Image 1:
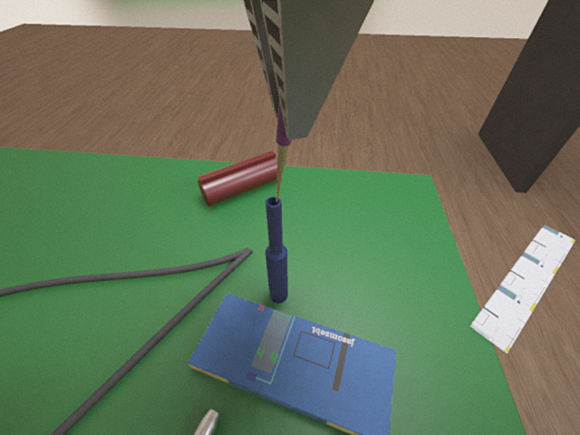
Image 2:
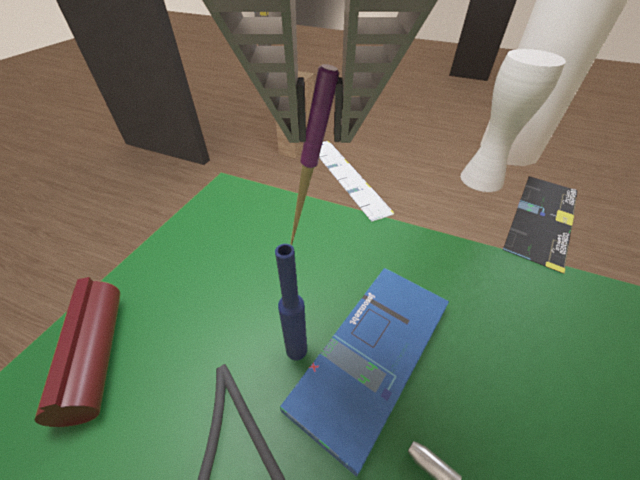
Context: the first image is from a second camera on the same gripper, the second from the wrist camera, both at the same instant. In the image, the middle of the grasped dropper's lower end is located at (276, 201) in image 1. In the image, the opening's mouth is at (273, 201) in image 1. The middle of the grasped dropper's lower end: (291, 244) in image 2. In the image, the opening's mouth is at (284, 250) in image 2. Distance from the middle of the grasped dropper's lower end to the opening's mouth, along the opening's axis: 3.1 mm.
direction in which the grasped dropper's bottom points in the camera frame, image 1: [-0.10, 0.54, 0.84]

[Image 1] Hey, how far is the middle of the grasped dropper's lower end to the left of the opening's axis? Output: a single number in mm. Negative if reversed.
-2.0

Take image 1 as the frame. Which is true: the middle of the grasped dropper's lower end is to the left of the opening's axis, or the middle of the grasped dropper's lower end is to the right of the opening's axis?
right
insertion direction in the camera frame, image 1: [0.00, 0.69, 0.72]
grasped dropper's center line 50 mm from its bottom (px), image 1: (284, 136)

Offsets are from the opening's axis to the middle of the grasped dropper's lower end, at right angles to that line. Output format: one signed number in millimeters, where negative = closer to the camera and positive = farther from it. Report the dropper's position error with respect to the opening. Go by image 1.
-3.2
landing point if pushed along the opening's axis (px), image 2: (291, 248)

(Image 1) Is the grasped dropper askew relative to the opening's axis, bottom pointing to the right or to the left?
left
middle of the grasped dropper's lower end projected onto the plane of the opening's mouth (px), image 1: (277, 204)

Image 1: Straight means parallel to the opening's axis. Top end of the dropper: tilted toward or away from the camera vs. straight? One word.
toward
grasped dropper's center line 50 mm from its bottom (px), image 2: (310, 156)
